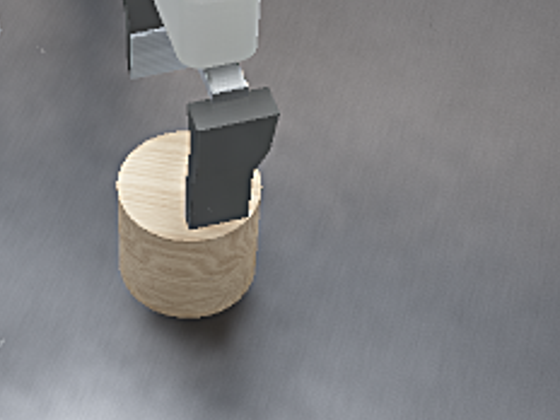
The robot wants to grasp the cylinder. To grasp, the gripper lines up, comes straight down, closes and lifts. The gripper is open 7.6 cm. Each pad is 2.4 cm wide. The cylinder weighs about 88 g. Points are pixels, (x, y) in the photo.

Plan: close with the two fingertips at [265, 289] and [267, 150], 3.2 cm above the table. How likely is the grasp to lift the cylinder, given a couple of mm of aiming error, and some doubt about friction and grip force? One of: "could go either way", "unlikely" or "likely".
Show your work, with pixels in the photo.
Way in: clear.
The fingers overlap it by 2.0 cm from their tips.
They only catch its edge, so the first finger pushes it aside.
Answer: unlikely
